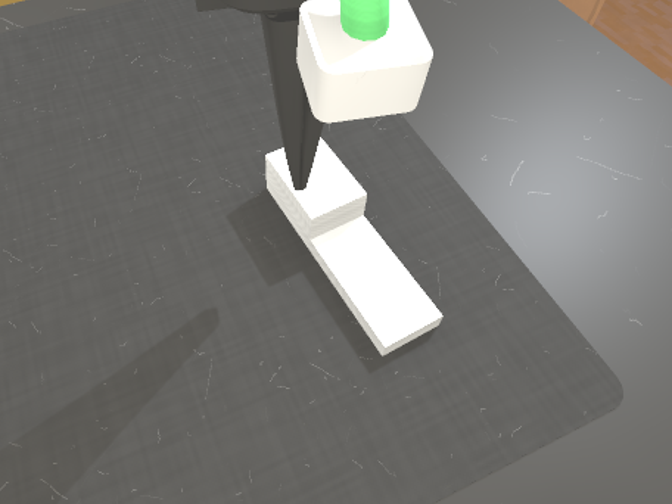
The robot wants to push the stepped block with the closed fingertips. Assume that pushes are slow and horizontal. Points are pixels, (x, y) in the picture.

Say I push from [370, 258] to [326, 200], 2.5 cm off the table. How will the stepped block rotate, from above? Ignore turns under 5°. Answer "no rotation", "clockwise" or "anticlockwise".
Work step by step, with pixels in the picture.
In the picture, it goes mostly up.
The center of mass is at [331, 218]. Projected to the push's height, it's at [332, 208].
The push's line passes through the center of mass.
Pushing up, through the center of mass, slides it with almost no turn.
Answer: no rotation
